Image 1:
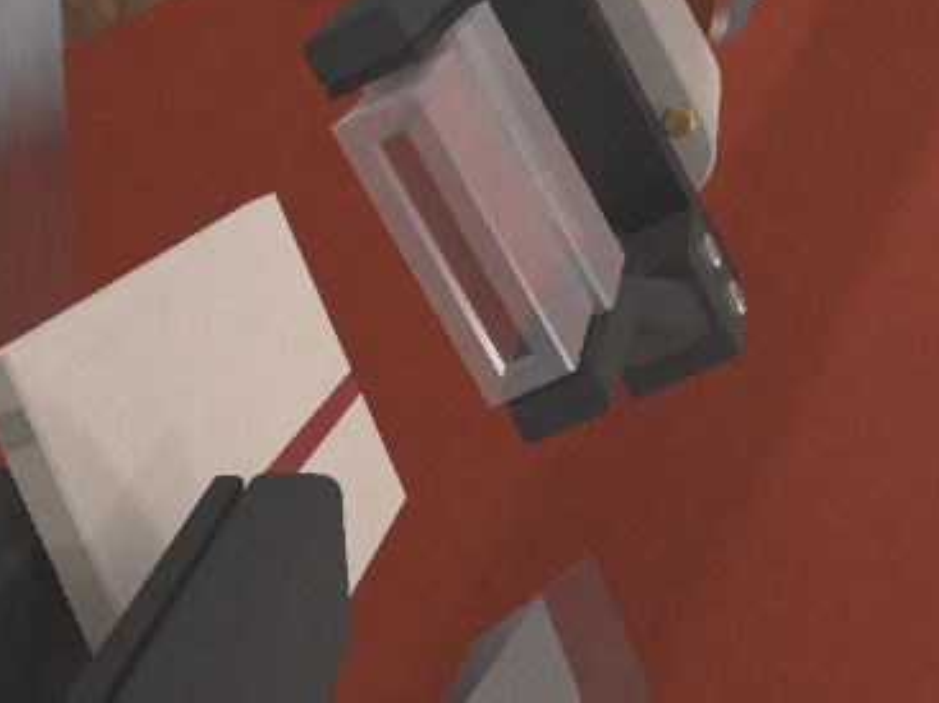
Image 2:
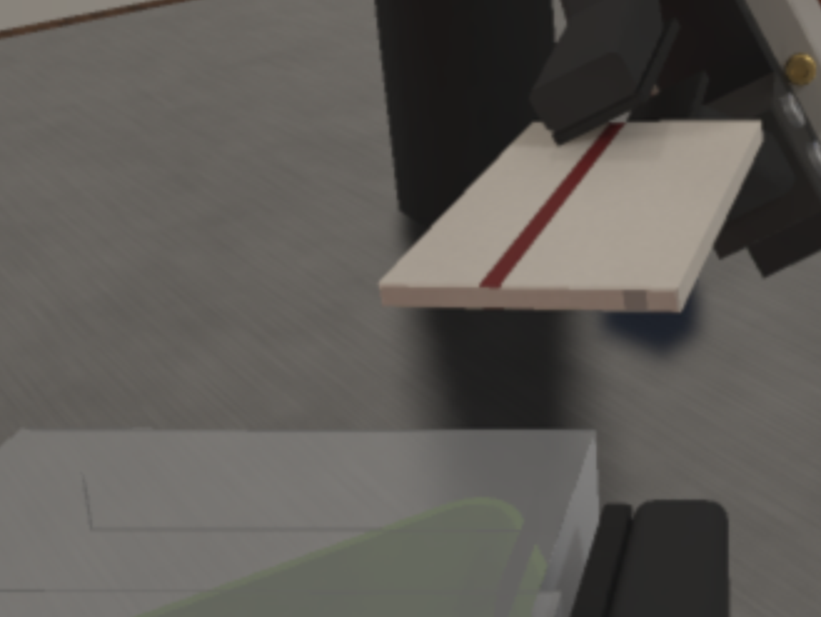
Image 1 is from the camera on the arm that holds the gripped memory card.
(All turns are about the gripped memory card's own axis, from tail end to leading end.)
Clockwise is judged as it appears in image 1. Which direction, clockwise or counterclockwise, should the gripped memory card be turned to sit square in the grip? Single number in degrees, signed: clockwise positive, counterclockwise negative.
+23
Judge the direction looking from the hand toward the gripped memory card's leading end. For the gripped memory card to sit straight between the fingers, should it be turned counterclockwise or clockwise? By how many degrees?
23° clockwise
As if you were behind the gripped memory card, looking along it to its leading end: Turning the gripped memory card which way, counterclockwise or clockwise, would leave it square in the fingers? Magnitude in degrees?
23° clockwise
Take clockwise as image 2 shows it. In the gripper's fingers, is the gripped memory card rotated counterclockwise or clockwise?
Clockwise
